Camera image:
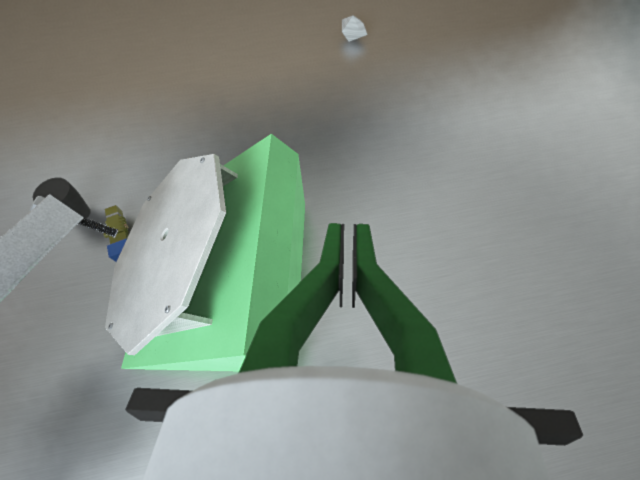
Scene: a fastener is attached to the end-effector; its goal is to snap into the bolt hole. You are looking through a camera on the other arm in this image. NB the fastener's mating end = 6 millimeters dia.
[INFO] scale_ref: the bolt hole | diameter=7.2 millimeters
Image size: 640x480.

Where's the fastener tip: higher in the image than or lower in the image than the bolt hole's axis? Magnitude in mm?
Lower, 9.7 mm
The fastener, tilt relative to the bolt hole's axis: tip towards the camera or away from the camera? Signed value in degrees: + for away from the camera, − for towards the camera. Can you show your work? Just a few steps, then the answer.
If it were straight, the fastener would be seen about 76° from end-on
It's seen about 85° from end-on
Its back end leans 85 - 76 = 9° away from the camera, so its tip points towards the camera
So: -9
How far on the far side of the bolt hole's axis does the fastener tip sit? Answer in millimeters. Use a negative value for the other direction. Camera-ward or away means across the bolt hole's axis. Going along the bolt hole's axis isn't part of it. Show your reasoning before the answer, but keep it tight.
Tip at x=116, y=233, bolt hole at x=164, y=234
Gap along the axis ≈ 23.3 mm
Pushed straight in, it lands at x=153, y=246
Its miss has a component of 4.8 px away from the camera
Scale that way ≈ 0.56 px/mm
Offset = 4.8 / 0.56 = 8.6 mm
So: 8.6
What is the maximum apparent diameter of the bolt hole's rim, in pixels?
11 px
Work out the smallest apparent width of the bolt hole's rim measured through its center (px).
4 px
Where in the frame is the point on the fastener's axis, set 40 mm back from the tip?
x=37, y=204
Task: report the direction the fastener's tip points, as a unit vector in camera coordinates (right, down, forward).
[0.73, 0.39, 0.56]
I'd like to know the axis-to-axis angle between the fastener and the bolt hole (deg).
9 deg
